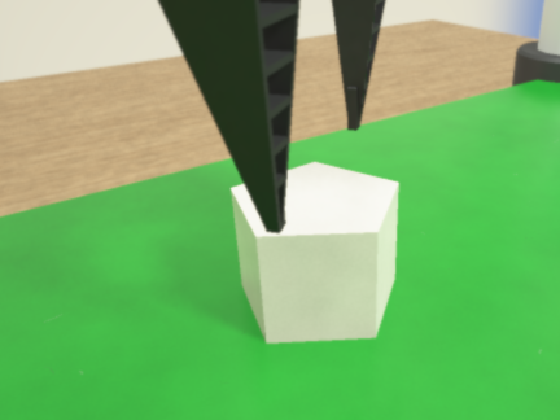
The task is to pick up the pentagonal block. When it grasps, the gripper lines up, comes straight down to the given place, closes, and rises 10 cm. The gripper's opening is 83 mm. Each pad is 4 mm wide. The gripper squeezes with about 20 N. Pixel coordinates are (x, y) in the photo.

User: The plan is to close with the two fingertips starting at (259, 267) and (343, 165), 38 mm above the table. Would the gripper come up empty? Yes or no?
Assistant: No
